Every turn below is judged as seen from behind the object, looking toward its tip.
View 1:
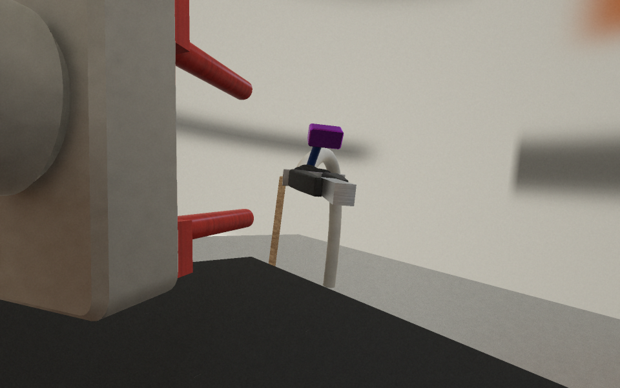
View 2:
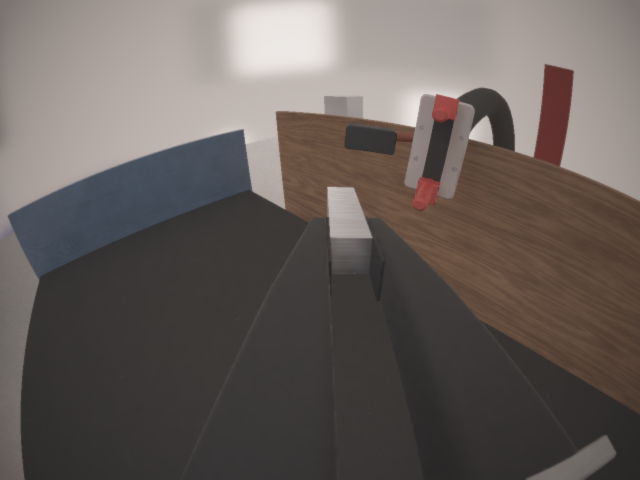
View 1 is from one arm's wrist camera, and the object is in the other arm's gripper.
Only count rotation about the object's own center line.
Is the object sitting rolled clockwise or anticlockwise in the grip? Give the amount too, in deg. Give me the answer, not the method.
0 deg
